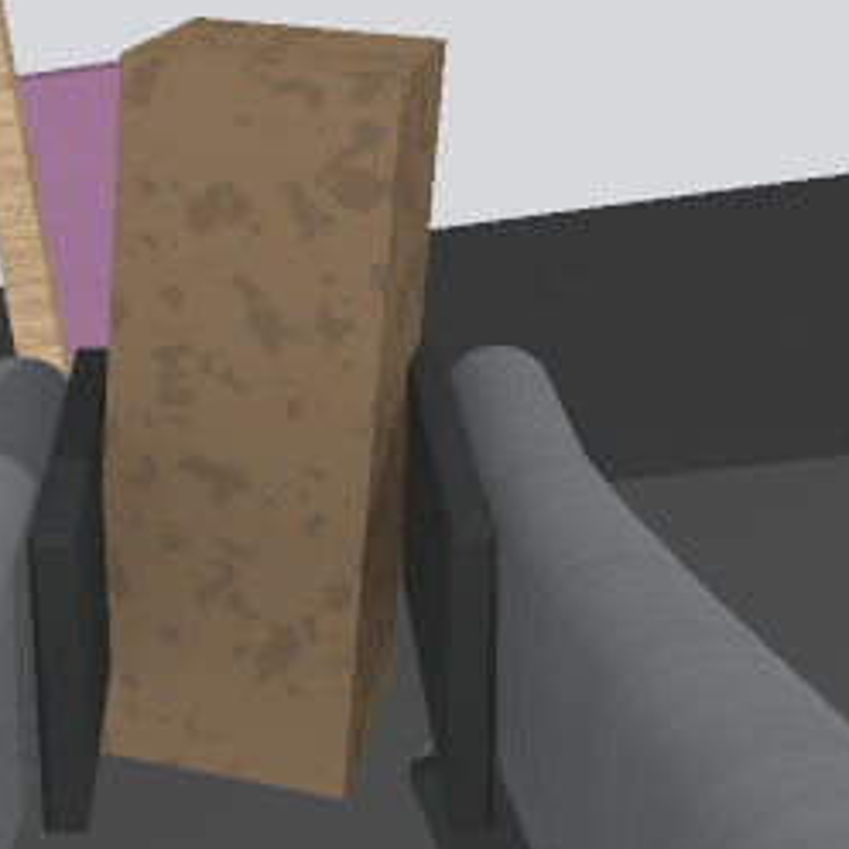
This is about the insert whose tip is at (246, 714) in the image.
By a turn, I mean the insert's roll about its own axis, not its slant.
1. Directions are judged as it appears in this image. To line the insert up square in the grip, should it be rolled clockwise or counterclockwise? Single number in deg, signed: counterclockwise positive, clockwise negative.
14
